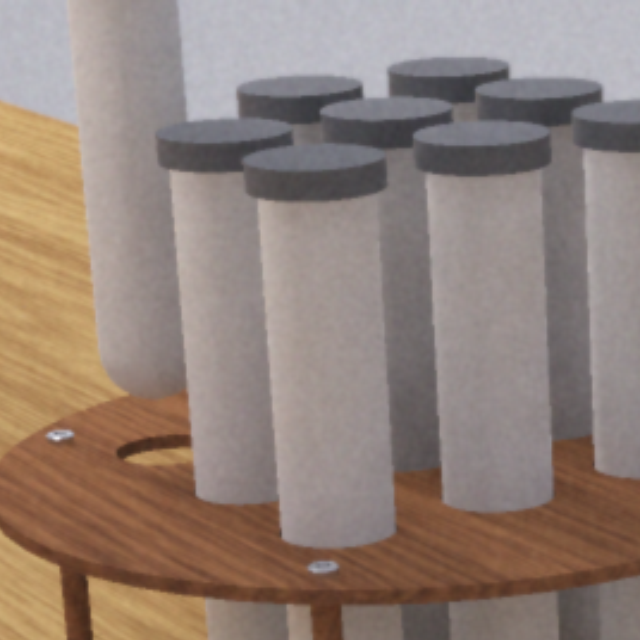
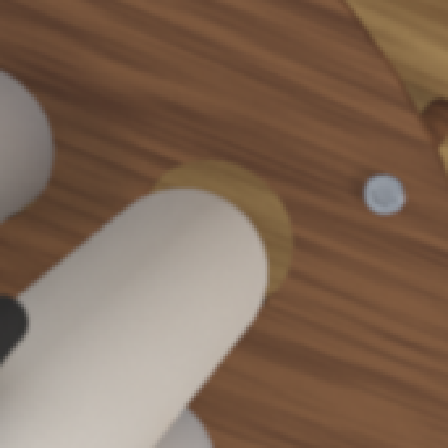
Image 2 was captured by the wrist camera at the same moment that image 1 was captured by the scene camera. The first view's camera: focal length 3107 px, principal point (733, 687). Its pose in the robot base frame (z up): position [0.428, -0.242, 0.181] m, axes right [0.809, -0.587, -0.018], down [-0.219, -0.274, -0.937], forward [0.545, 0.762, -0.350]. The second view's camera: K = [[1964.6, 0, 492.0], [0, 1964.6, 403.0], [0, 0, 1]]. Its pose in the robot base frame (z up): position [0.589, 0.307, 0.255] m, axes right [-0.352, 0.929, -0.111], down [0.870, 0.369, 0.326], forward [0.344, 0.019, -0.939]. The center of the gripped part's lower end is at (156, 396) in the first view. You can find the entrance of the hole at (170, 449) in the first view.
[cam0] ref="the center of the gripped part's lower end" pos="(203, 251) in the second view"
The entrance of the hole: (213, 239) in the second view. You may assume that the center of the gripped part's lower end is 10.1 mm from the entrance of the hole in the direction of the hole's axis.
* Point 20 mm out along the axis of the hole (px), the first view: (161, 344)
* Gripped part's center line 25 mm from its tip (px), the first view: (145, 263)
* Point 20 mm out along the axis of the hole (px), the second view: (171, 282)
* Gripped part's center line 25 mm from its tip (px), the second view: (146, 310)
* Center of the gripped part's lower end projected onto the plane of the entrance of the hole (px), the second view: (224, 230)
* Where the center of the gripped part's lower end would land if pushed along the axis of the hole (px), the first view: (160, 449)
